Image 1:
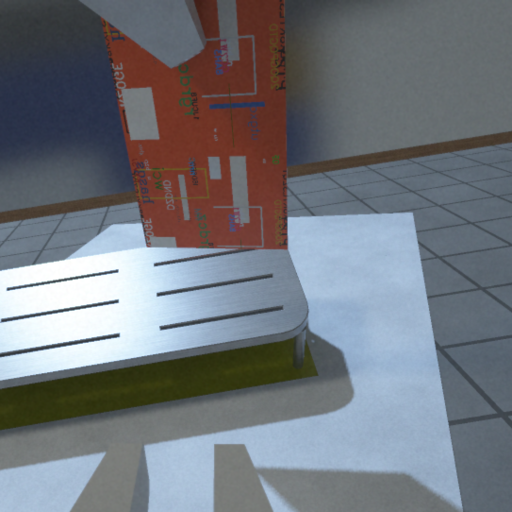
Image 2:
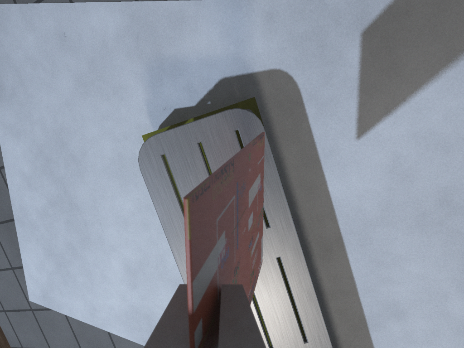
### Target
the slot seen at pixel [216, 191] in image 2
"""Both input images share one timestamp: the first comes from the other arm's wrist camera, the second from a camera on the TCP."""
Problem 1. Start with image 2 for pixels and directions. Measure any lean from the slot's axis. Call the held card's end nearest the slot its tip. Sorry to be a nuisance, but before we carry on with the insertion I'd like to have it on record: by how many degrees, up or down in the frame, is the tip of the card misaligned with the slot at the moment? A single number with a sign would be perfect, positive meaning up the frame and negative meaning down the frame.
+3°
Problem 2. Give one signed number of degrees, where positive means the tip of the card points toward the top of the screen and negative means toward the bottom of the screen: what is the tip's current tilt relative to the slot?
3
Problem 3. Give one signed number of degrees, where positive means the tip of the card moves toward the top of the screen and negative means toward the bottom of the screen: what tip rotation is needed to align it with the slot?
-3
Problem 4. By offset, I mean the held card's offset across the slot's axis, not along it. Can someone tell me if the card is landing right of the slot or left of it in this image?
It's landing right of it.
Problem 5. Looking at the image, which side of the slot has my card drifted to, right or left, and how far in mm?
Right, 20.7 mm
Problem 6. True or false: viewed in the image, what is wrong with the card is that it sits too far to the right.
True
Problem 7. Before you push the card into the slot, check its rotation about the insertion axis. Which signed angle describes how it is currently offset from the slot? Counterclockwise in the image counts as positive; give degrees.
-18°
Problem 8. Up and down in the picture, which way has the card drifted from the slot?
Up
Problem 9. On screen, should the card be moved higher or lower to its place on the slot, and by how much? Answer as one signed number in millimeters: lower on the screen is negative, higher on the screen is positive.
-7.2 mm
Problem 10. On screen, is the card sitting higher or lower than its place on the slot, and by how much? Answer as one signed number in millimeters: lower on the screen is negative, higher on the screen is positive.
+7.2 mm
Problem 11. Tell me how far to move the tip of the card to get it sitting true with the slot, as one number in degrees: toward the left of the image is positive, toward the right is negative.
12°
